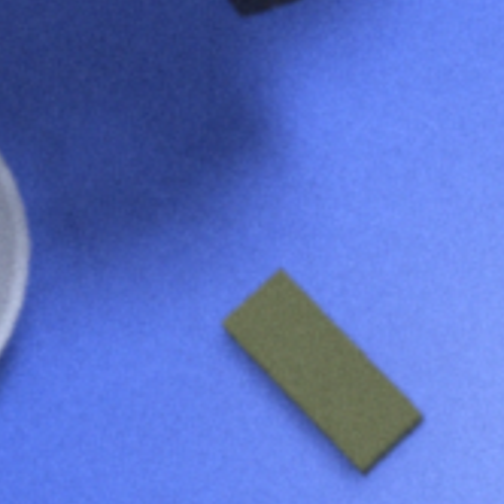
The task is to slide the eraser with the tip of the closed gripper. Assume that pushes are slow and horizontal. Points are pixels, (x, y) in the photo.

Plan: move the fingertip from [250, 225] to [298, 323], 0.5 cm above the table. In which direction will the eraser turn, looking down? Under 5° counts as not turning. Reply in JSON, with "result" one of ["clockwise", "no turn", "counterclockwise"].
{"result": "no turn"}

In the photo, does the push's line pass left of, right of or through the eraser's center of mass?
Through it

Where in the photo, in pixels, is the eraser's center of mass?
[323, 371]

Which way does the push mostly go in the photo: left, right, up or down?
down
